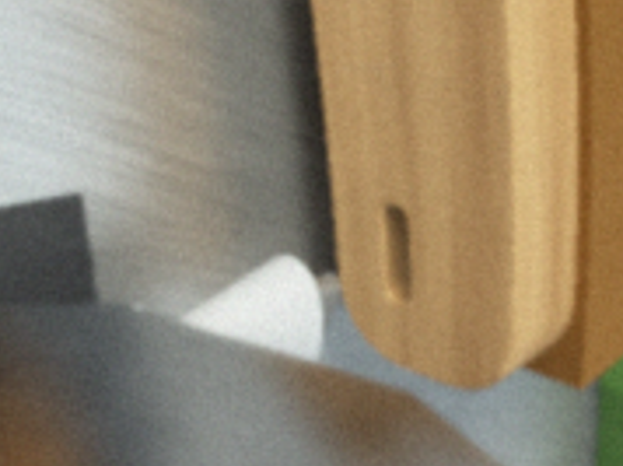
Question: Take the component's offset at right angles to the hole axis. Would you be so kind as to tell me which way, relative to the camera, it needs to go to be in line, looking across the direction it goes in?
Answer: Toward the camera
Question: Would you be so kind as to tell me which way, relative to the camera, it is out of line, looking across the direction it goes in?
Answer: Away from the camera
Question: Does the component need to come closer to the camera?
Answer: Yes.
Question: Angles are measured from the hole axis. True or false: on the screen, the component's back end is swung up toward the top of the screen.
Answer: True
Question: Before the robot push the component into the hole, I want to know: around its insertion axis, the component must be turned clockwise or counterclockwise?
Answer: Counterclockwise
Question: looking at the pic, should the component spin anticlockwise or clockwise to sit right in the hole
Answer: anticlockwise
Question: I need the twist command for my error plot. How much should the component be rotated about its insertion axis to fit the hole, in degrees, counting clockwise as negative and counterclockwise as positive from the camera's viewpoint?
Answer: 27°
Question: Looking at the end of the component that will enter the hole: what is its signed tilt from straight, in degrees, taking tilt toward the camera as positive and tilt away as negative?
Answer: 6°
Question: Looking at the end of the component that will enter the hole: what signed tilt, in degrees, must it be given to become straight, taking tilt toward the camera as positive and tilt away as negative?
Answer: -6°
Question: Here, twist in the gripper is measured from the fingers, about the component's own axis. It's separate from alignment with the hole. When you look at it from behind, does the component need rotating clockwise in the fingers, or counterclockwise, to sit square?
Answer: counterclockwise
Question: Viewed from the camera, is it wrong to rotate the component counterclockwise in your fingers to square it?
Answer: No
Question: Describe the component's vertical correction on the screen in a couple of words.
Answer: Move it up
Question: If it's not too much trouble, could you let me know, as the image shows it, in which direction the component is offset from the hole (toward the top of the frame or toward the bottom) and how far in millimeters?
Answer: Toward the bottom of the frame, 2.0 mm
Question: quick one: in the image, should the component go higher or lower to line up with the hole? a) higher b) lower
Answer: a
